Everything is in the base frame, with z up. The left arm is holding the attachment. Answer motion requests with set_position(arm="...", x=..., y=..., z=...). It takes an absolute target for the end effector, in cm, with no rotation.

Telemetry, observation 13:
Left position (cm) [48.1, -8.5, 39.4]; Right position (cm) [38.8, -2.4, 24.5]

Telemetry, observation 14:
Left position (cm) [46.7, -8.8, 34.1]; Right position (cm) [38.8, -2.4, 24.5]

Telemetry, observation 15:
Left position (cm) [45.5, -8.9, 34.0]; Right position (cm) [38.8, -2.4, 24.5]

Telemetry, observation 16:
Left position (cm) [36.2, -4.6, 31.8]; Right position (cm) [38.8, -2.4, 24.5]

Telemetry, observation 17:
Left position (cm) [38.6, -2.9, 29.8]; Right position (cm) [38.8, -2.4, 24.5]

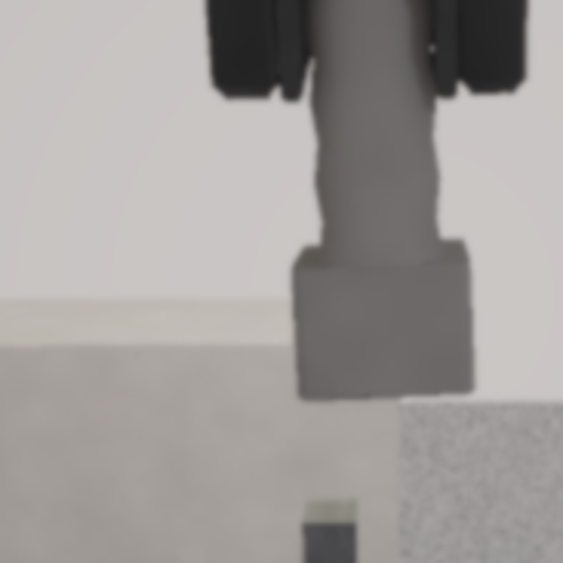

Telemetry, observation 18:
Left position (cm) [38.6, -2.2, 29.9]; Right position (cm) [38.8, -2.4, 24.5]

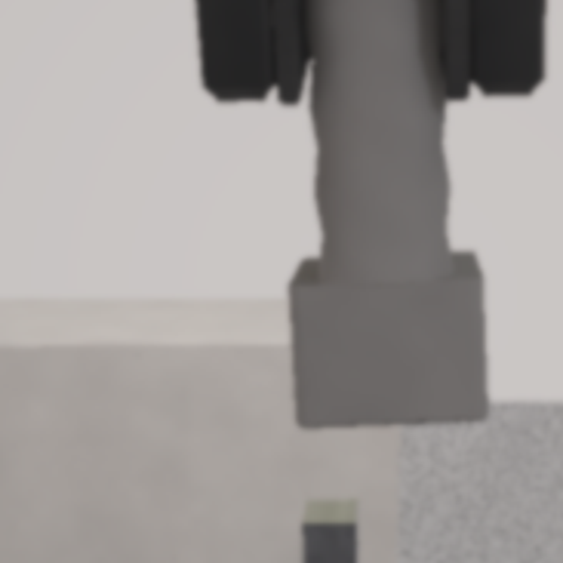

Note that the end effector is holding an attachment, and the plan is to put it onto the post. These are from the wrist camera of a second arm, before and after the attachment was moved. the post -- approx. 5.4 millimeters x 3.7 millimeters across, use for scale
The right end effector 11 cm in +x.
set_position(arm="right", x=49.8, y=-2.4, z=24.5)
